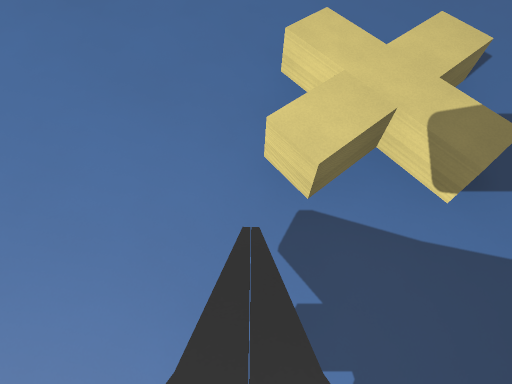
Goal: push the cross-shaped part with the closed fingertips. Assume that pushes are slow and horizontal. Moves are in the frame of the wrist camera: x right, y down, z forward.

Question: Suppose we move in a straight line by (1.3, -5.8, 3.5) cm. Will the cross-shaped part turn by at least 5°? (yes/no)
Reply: yes

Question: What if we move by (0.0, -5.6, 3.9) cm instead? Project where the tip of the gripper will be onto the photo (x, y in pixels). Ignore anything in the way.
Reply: (252, 106)

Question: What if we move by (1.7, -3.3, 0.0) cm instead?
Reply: (302, 144)

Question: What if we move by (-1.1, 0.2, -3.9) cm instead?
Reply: (197, 284)

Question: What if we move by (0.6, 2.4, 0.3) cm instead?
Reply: (268, 313)

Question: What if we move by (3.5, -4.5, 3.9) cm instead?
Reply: (329, 132)

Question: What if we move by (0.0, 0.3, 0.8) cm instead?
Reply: (249, 248)
